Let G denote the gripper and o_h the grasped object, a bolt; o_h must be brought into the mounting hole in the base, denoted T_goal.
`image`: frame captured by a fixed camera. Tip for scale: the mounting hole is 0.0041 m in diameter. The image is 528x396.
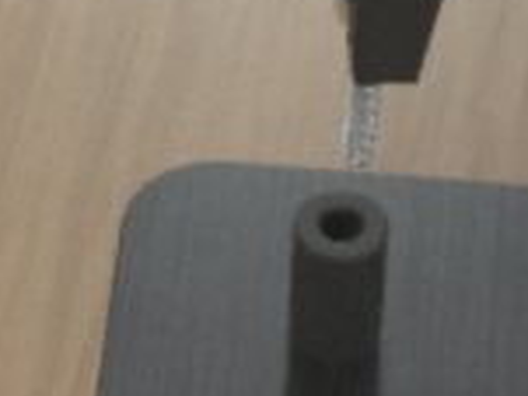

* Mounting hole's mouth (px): (341, 223)
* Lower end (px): (358, 157)
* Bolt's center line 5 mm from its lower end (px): (362, 118)
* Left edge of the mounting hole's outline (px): (318, 222)
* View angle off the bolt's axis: 42.6°
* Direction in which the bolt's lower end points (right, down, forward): [-0.03, 0.55, 0.83]
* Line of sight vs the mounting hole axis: 42.9°
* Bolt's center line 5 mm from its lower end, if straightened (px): (360, 117)
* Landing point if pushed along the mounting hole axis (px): (354, 217)
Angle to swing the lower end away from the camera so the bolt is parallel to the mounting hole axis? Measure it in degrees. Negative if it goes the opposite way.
-1.3
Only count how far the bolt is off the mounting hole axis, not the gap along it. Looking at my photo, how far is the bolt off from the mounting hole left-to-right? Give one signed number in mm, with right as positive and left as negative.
+1.2 mm
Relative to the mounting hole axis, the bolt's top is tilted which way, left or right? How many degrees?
Right, 2.1°
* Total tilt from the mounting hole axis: 2.4°
